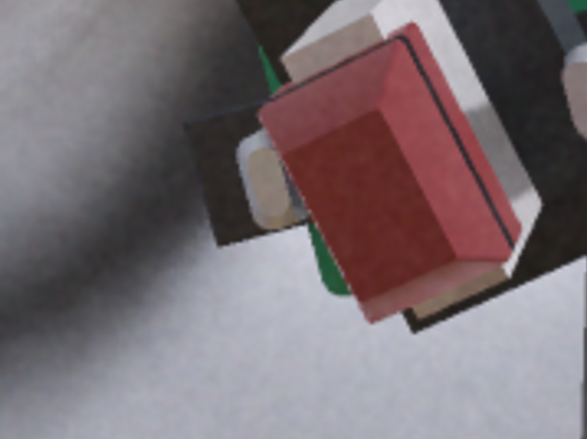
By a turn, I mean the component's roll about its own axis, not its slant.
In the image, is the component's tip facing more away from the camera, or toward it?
Toward
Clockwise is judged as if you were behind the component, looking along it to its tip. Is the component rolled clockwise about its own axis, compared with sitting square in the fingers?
Yes
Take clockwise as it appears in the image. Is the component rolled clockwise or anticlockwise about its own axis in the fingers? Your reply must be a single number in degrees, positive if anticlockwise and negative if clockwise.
11
